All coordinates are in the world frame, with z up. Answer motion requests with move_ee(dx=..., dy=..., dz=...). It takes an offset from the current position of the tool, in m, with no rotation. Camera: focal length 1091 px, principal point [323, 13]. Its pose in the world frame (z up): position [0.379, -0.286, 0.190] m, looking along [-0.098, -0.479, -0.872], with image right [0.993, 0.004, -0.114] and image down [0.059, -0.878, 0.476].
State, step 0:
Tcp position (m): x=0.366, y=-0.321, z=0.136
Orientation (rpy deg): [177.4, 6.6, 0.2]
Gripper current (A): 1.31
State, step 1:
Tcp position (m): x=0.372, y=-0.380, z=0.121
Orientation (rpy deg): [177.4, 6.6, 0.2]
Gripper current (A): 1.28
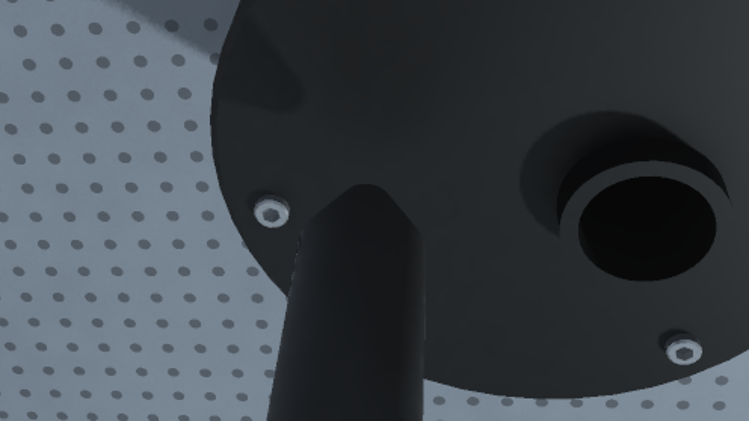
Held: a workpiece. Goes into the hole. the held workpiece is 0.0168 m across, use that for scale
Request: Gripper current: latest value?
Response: 1.28 A

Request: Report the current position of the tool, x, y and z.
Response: x=0.372, y=-0.380, z=0.121

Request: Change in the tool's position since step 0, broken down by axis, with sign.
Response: x=0.006, y=-0.059, z=-0.015

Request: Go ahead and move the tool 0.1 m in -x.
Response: move_ee(dx=-0.100, dy=0.000, dz=0.000)
